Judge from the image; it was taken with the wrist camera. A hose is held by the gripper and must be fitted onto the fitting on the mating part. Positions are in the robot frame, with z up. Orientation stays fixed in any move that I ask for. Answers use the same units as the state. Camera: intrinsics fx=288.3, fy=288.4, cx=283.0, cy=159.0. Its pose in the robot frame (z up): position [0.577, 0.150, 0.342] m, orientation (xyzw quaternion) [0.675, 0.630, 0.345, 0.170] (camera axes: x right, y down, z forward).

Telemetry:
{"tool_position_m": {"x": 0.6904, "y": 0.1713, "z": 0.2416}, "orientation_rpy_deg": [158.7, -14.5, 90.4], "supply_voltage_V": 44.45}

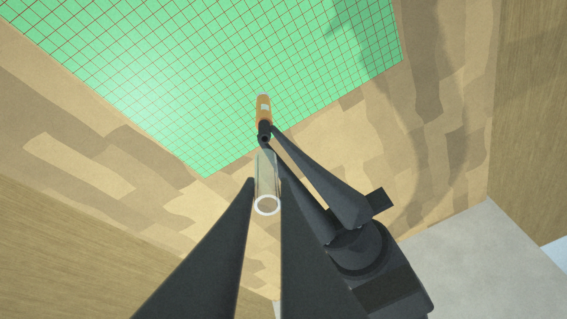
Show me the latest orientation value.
[158.7, -14.5, 90.4]
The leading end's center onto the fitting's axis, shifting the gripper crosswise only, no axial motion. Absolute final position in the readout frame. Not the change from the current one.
{"x": 0.6903, "y": 0.1714, "z": 0.2416}
